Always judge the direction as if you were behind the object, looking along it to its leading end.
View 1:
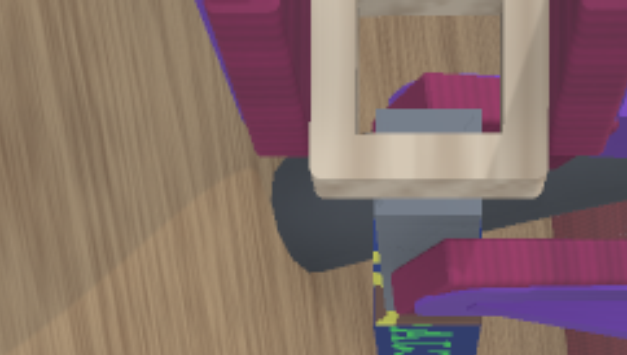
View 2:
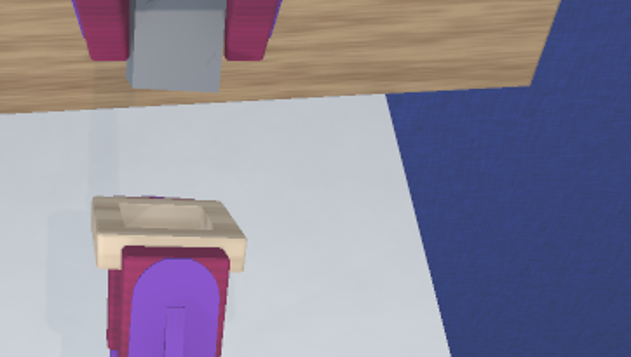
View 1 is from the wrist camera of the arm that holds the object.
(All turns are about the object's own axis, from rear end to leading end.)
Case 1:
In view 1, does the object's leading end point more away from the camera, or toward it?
Away
